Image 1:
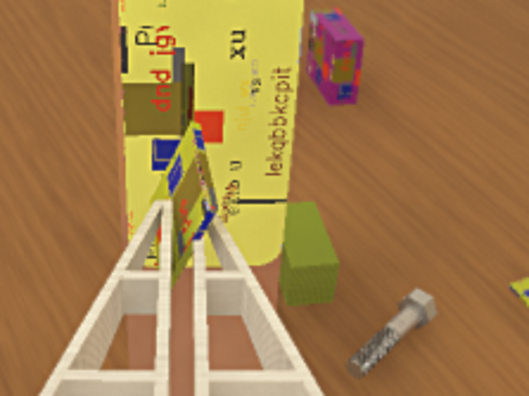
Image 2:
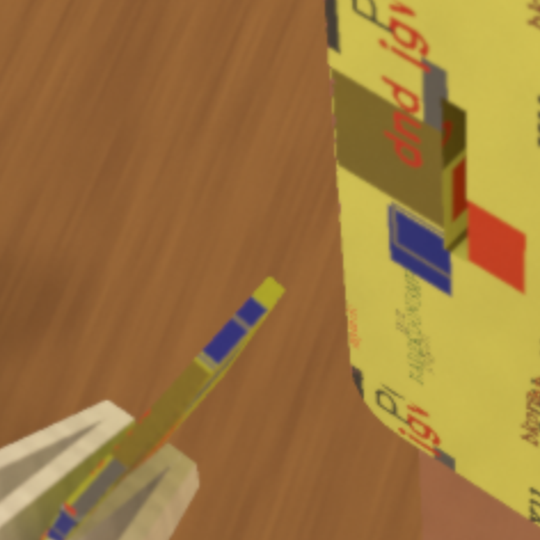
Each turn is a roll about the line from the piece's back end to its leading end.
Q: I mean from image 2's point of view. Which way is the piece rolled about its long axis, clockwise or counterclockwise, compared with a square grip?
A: Clockwise
